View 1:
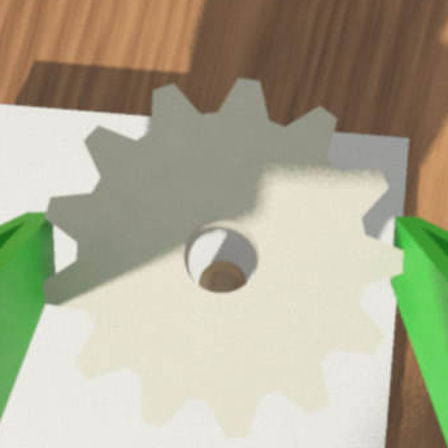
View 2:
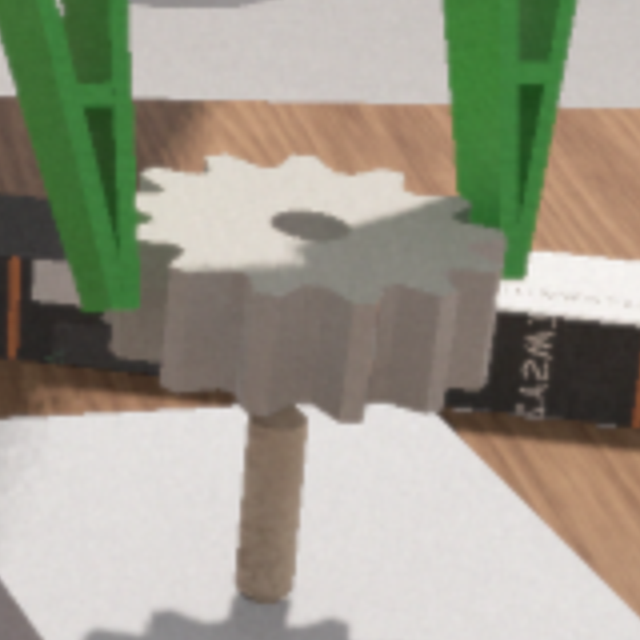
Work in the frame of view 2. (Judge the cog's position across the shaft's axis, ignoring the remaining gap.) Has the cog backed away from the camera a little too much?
No
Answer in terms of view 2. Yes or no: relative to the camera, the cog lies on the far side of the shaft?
No
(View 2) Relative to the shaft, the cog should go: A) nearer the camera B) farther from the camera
B
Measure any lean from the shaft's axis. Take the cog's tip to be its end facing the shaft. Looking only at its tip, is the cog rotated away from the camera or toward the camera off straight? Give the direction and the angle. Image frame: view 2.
Away from the camera, 2.2°
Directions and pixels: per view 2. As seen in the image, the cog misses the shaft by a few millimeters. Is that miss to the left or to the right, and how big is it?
To the right, 1.8 mm
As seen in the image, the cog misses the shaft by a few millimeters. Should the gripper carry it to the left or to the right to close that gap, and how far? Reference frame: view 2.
To the left, 1.8 mm
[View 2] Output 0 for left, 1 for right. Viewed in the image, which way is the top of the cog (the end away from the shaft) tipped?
1
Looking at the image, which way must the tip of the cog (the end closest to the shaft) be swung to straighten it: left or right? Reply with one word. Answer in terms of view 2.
right
